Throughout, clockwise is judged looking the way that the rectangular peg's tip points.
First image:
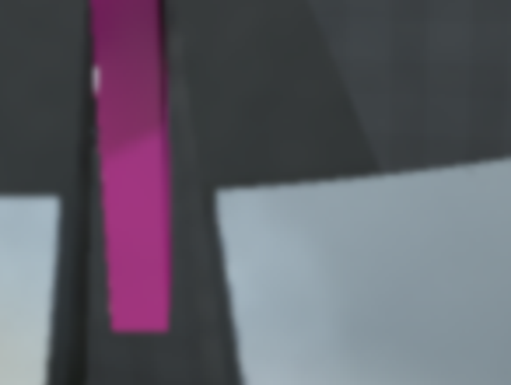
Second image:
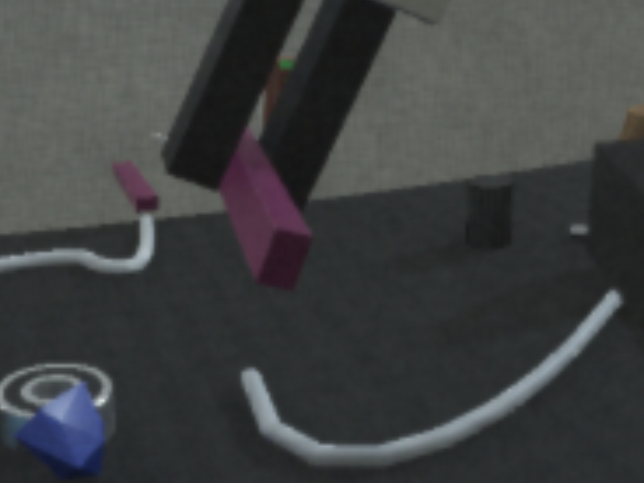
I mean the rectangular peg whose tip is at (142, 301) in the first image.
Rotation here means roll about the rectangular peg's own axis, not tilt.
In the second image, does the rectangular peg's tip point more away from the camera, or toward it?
toward
